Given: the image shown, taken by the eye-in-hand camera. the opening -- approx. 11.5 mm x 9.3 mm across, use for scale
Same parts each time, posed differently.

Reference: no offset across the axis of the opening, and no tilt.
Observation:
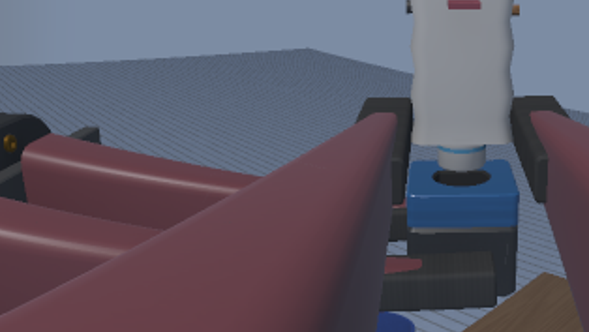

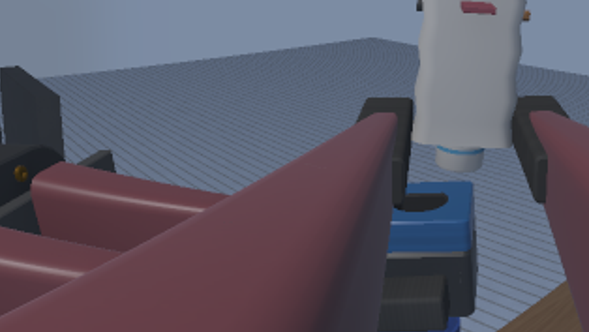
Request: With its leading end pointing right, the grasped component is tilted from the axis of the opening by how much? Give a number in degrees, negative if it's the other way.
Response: -8.5

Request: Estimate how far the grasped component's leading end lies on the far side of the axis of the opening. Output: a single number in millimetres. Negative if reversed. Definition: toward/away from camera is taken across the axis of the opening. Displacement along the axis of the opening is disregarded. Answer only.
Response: -1.2

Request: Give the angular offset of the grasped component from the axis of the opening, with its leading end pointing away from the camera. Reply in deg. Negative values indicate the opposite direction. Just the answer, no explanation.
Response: 0.4

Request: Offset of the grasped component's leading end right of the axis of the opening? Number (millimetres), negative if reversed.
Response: 8.9

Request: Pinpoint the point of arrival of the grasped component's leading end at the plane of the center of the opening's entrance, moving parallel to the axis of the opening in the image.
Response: (461, 199)

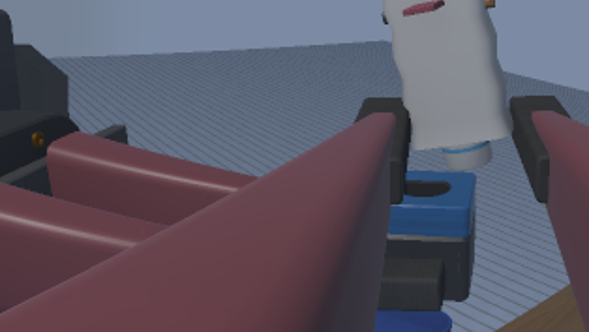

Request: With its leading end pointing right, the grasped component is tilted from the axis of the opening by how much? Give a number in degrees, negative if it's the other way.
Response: 11.5

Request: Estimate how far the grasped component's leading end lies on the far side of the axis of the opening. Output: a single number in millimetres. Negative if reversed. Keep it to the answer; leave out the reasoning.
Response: -8.5

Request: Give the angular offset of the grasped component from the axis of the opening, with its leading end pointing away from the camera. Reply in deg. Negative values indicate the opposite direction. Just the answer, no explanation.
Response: -1.5

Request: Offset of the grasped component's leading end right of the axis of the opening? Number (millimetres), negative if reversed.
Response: 10.0

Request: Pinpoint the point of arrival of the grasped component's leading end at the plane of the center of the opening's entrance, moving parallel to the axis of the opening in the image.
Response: (469, 200)
